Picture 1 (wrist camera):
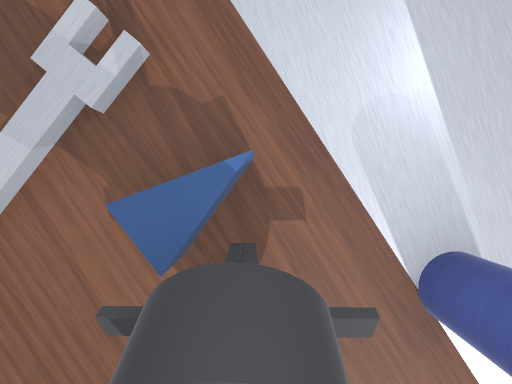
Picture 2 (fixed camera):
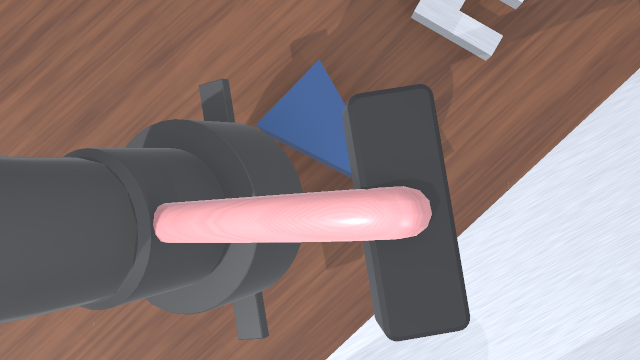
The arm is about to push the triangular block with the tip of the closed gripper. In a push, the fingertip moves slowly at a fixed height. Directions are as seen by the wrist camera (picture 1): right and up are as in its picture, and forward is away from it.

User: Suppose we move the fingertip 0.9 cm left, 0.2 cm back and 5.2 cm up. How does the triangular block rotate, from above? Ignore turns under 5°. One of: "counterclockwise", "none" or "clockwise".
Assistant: counterclockwise

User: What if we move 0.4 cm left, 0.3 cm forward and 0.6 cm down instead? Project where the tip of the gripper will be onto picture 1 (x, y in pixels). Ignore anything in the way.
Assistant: [237, 255]
